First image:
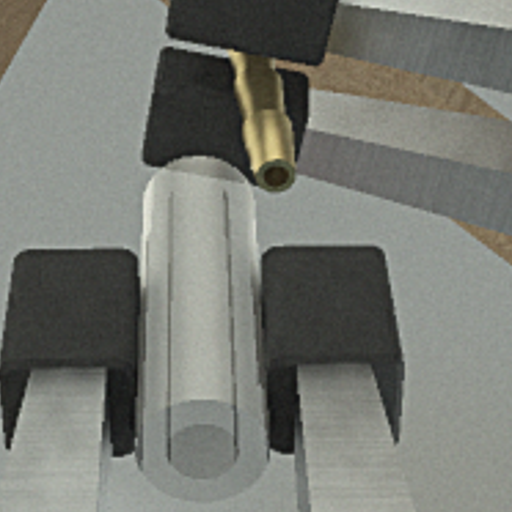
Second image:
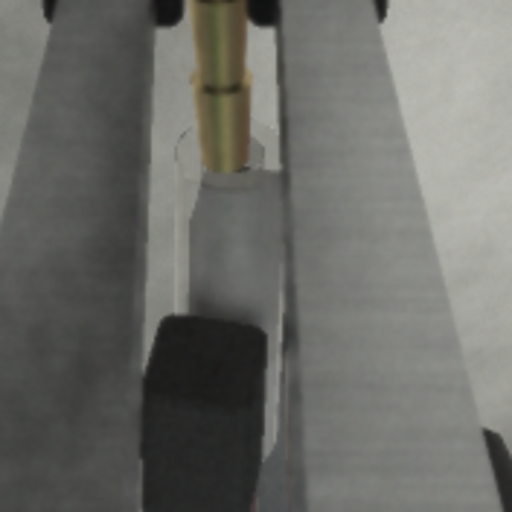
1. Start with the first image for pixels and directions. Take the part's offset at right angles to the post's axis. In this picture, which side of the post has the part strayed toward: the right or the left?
It has strayed toward the left.

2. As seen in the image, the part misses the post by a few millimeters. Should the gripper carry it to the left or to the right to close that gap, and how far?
To the right, 6.6 mm

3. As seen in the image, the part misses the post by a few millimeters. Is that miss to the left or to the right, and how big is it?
To the left, 6.6 mm

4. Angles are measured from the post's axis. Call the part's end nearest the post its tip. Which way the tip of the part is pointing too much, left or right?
It points too much to the right.

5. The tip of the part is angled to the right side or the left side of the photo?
It is angled to the right side.

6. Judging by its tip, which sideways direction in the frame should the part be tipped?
Left

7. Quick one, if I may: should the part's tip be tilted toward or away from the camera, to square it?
Toward

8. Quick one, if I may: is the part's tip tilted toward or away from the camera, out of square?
Away

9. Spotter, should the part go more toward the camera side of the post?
No
